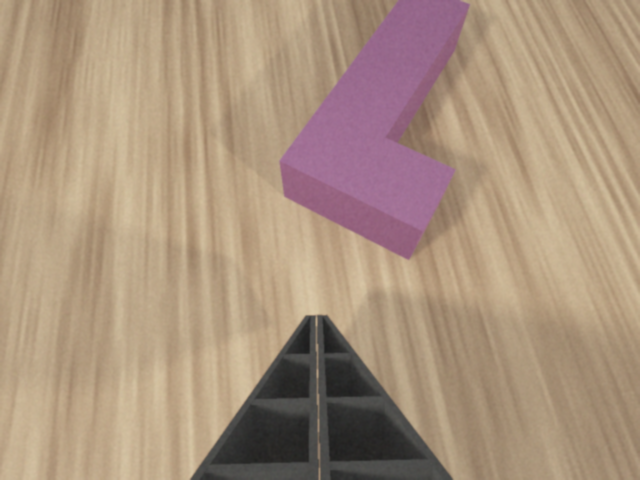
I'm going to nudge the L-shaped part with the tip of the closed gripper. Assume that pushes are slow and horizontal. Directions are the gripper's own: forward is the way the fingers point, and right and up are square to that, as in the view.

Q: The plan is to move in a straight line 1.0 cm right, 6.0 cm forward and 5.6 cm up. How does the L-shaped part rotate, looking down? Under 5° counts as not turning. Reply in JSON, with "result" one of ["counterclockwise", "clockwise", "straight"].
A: {"result": "clockwise"}

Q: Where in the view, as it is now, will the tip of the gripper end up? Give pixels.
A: (338, 123)

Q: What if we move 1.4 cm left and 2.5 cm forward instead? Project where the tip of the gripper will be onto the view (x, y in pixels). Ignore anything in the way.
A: (275, 299)

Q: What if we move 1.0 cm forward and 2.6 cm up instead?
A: (315, 247)

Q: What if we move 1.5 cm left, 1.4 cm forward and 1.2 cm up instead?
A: (269, 284)

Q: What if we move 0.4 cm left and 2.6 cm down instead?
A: (305, 405)
